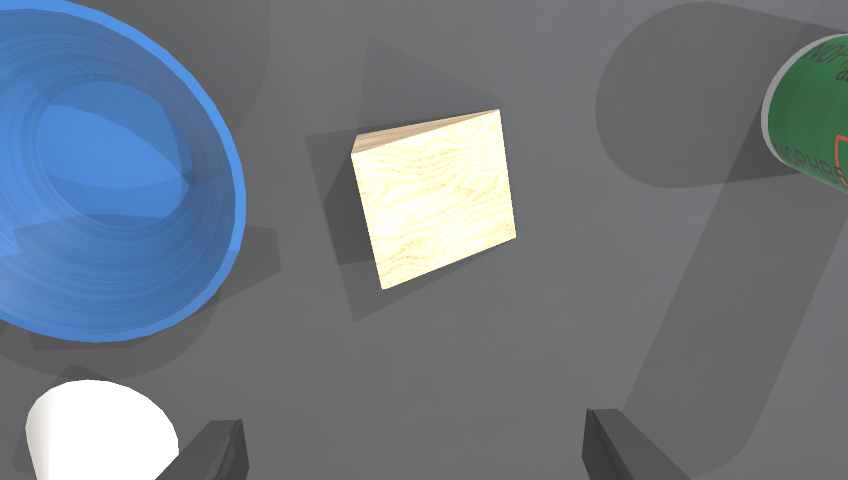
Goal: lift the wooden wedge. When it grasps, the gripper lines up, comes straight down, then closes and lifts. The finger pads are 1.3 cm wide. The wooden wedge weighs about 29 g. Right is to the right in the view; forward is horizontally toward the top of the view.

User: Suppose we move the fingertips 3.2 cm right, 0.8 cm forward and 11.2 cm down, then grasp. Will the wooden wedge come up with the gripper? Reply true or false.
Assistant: false

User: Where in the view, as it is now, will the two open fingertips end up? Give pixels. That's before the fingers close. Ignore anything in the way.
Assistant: (399, 221) and (589, 216)

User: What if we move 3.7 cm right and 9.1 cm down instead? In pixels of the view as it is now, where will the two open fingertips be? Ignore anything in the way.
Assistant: (413, 262) and (617, 257)
